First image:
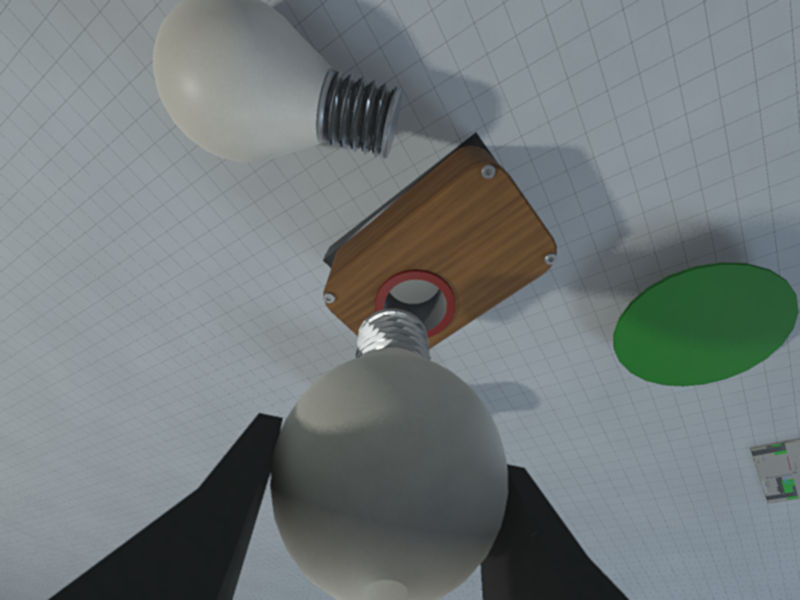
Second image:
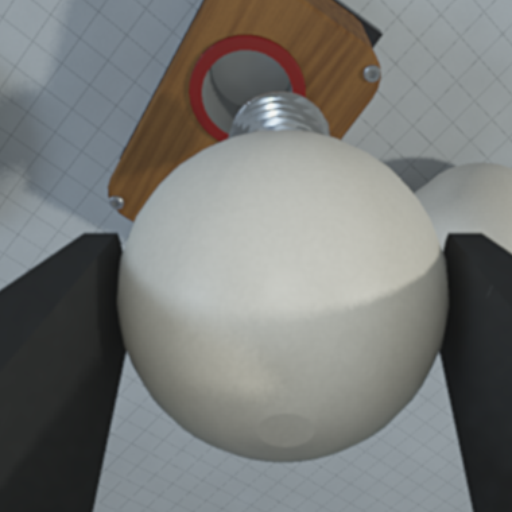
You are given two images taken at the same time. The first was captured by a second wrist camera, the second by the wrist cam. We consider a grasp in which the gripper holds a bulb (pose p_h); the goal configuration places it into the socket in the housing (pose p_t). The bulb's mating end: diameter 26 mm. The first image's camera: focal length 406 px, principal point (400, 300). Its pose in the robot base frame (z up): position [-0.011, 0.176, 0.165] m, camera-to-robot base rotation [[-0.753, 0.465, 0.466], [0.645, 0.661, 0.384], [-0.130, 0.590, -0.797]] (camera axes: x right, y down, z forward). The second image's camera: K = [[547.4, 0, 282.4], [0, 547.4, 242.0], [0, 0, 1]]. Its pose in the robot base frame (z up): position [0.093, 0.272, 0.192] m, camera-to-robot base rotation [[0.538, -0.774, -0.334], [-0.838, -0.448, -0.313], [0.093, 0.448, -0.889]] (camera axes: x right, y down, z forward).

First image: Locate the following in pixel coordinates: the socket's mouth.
(415, 307)

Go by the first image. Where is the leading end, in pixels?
(393, 337)

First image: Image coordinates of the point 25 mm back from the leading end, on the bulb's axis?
(392, 380)

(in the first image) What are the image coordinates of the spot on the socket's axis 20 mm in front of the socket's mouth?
(416, 334)

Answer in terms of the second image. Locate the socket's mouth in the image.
(247, 96)

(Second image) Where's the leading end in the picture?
(279, 136)

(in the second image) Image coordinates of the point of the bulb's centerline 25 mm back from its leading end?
(280, 188)

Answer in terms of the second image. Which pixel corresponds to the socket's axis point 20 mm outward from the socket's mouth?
(243, 123)

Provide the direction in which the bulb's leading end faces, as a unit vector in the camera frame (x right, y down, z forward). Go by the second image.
[-0.01, -0.61, 0.79]

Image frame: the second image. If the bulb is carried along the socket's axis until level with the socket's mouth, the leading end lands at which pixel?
(280, 99)

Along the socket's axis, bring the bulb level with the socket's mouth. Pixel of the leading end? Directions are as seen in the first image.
(394, 300)

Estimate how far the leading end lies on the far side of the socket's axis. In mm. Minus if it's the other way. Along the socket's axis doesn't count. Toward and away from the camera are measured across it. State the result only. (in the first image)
-3.7

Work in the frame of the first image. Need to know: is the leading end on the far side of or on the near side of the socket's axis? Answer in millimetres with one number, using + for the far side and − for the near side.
-3.7

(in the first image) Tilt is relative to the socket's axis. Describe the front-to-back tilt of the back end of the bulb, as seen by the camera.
Leaning toward the camera

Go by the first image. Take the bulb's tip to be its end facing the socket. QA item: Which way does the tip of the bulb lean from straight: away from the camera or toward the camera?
The tip leans 3° away from the camera.

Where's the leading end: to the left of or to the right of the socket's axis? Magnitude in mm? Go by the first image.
9.0 mm left

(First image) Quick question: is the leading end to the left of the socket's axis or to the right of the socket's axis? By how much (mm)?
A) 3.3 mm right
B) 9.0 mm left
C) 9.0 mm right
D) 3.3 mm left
B
